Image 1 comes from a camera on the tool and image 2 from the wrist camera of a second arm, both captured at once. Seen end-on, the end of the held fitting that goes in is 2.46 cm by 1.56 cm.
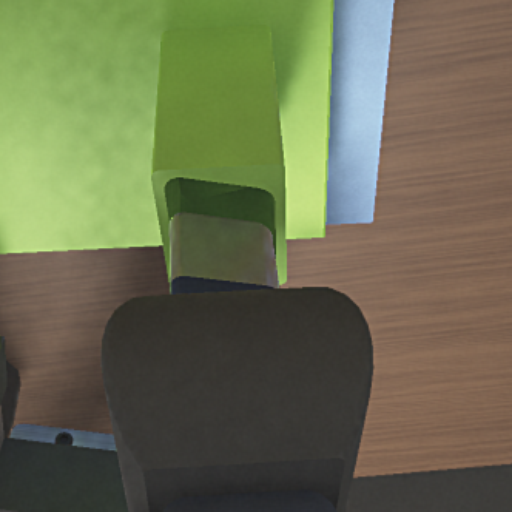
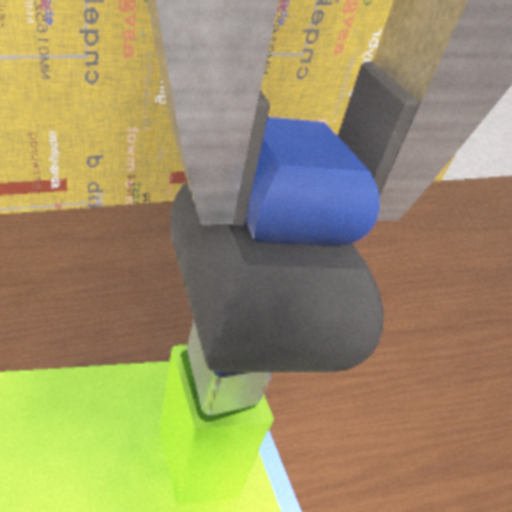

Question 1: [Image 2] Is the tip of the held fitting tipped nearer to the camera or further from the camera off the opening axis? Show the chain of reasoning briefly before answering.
If it were straight, the held fitting would be seen about 46° from end-on
It's seen about 48° from end-on
Its tail end leans 48 - 46 = 2° further from the camera, so its tip points nearer to the camera
So: nearer

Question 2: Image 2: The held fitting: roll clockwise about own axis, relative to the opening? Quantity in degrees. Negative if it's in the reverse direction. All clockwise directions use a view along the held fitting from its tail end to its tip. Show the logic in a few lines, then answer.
Across its tip, its midline runs from [194, 379] to [251, 380]
Matched to the opening, that would run from [194, 380] to [251, 378]
So it's rolled about 3° clockwise
So: +3

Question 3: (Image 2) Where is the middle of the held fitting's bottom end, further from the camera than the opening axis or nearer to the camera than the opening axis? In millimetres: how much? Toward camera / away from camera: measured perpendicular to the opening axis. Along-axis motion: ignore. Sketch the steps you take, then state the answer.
Image 2: tip at [223, 379], opening at [220, 381]
Image 1: tip at [221, 261], opening at [223, 231]
Let g be the gap along the axis, d the offset away from image 2's camera, and s the offset to the right in image 2
s ≈ 0.7 mm
In image 2 it looks 0.7 mm out along the axis: 0.71 g + 0.7 d = 0.7
In image 1 it looks 4.6 mm out along the axis: 0.75 g - 0.6 d + 0.26 s = 4.6
Solving: g = 3.7 mm, d = -2.7 mm
So: 2.7 mm nearer

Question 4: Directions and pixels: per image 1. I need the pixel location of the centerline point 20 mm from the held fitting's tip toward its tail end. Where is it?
[230, 370]

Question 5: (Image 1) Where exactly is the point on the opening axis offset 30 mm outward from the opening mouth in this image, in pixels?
[226, 402]

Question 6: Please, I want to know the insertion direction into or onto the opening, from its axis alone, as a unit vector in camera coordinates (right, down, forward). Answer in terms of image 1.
[0.00, -0.68, 0.74]

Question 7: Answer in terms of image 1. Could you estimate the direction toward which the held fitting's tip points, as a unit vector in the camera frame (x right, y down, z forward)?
[-0.05, -0.66, 0.75]

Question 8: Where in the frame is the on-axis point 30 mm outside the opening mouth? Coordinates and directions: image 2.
[247, 283]

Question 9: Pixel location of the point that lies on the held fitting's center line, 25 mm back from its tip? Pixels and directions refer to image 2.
[252, 295]

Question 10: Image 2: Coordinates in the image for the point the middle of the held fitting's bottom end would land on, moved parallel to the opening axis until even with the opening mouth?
[220, 389]

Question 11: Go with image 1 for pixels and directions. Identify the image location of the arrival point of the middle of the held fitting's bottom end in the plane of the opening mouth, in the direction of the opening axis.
[220, 243]
